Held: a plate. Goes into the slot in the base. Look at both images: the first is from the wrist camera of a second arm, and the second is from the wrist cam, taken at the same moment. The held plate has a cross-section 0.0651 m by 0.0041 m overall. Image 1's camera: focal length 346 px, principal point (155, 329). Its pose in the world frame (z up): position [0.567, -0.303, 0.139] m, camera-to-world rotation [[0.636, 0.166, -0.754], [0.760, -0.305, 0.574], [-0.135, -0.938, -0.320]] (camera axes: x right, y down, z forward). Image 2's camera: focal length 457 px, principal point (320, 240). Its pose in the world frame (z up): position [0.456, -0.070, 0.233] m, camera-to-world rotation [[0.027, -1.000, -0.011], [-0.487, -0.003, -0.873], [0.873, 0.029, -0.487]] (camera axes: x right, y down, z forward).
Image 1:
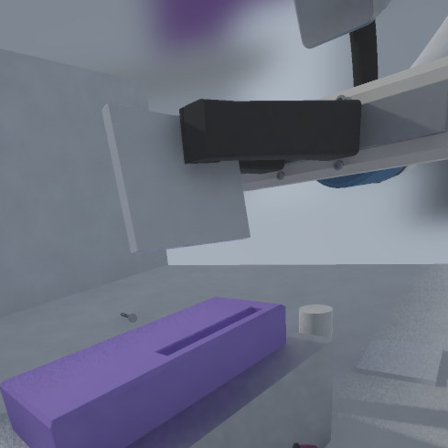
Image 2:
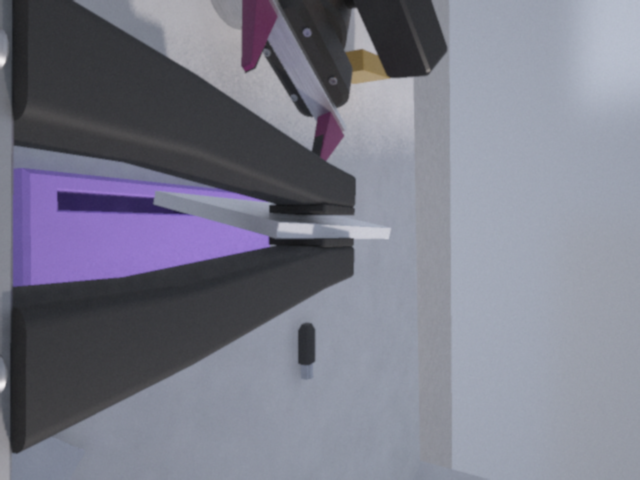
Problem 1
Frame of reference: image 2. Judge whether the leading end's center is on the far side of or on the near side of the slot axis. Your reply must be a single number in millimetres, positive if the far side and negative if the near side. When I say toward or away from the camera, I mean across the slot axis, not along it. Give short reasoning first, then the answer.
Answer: Image 2: leading end at (230, 204), slot at (143, 204)
Image 1: leading end at (198, 244), slot at (216, 327)
Let g be the gap along the axis, d the offset away from image 2's camera, and s the offset downward in image 2
s ≈ 0.2 mm
In image 2 it looks 29.4 mm out along the axis: 0.64 g + 0.77 d = 29.4
In image 1 it looks 34.1 mm out along the axis: 0.94 g - 0.26 d + 0.2 s = 34.1
Solving: g = 38.0 mm, d = 6.6 mm
Answer: 6.6
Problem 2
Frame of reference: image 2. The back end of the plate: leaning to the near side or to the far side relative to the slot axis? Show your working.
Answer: Leading end at (230, 204)
30 mm back along its center line: (296, 220)
If it were straight, that would be at (301, 203)
The difference has a component of 4.2 px to the near side
At about 1.61 px/mm, that's 4.2 / 1.61 = 2.6 mm
Its back end leans asin(2.6 / 30) = 5° that way, so its leading end points to the far side
Answer: Near side
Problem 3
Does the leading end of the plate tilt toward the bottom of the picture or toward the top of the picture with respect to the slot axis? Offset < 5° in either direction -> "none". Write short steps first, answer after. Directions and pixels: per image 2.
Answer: Leading end at (230, 204)
30 mm back along its center line: (296, 220)
If it were straight, that would be at (301, 203)
The difference has a component of 16.6 px toward the bottom of the picture
At about 3.06 px/mm, that's 16.6 / 3.06 = 5.4 mm
Its back end leans asin(5.4 / 30) = 10° that way, so its leading end points toward the top of the picture
Answer: Up
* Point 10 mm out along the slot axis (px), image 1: (214, 306)
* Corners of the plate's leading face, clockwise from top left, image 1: (131, 254), (138, 251), (250, 237), (243, 239)
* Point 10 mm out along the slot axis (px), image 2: (161, 204)
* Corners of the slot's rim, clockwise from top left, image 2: (58, 190), (205, 200), (205, 215), (58, 210)
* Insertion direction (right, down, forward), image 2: [-0.87, -0.03, 0.49]
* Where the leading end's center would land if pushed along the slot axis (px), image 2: (157, 205)
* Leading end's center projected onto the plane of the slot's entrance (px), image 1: (206, 331)
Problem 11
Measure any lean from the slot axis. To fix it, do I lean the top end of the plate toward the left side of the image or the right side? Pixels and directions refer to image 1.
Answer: Right side
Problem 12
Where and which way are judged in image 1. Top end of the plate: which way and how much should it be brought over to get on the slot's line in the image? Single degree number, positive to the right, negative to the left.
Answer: 5°
